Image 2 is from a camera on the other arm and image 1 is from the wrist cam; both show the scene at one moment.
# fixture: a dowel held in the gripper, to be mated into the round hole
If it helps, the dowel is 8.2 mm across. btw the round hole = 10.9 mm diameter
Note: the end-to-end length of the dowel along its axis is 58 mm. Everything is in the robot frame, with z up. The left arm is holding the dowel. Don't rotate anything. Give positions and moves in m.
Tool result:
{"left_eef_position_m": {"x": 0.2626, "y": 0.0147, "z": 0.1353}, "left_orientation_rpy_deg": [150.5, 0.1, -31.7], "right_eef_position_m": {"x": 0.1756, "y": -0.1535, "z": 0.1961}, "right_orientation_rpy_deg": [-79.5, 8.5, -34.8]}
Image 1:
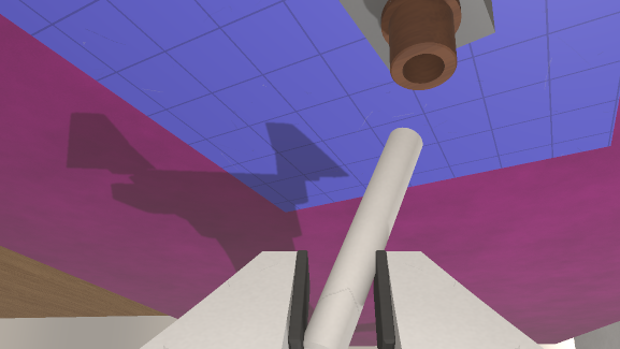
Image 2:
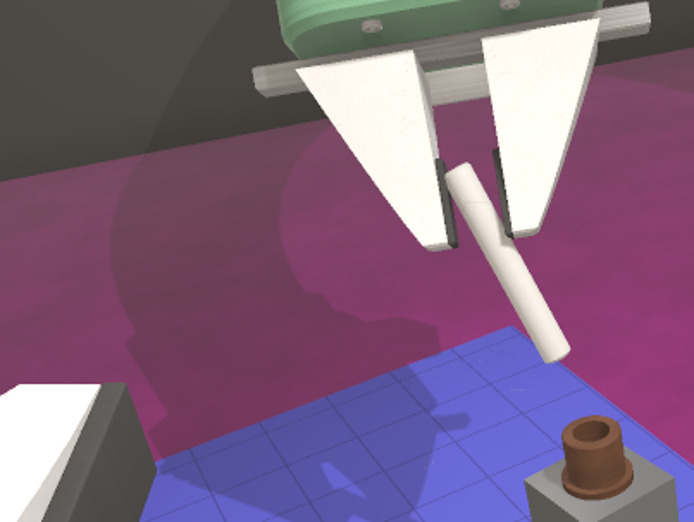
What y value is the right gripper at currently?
-0.1535 m
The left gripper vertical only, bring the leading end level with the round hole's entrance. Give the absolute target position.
{"x": 0.2626, "y": 0.0147, "z": 0.1120}
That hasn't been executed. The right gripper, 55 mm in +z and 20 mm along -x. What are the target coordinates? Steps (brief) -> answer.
Now at {"x": 0.1756, "y": -0.1535, "z": 0.1961}
Move by {"x": -0.0200, "y": 0.0000, "z": 0.0550}
x: 0.1756 - 0.0200 = 0.1556
y: -0.1535 + 0.0000 = -0.1535
z: 0.1961 + 0.0550 = 0.2511
Answer: {"x": 0.1556, "y": -0.1535, "z": 0.2511}
